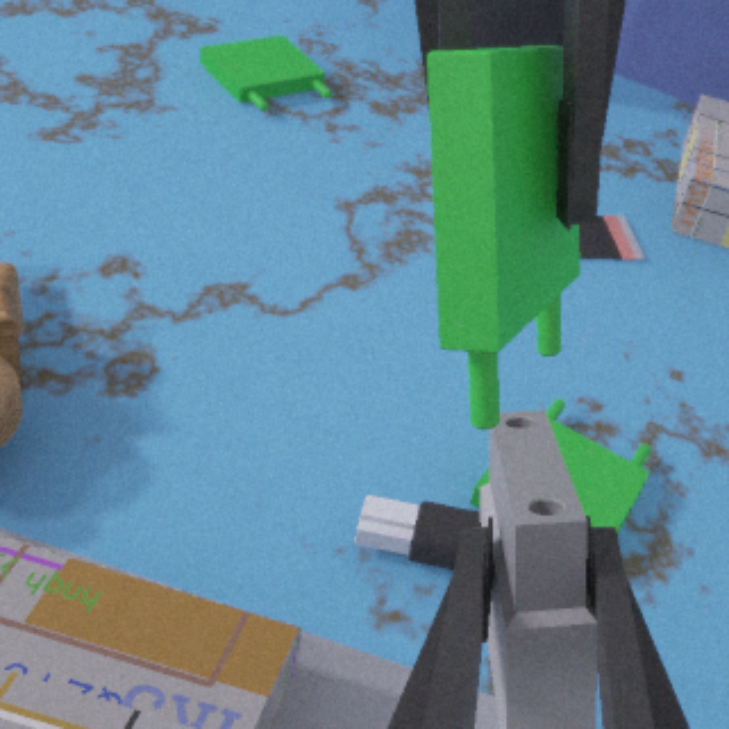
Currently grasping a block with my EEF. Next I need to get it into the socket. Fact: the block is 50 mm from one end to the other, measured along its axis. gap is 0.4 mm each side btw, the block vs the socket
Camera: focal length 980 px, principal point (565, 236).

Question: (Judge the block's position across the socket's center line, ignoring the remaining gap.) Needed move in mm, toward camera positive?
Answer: -2.5 mm
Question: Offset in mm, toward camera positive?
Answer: 2.5 mm
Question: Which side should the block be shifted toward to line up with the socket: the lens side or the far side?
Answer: the far side
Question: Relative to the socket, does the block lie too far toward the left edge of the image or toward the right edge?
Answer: It lies too far toward the left edge.
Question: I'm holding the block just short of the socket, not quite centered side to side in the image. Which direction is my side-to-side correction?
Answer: Rightward.
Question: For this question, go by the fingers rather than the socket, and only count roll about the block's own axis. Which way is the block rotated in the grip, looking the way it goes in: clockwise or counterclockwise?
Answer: clockwise
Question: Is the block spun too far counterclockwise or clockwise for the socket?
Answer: Clockwise
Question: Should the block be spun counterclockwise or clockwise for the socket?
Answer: Counterclockwise
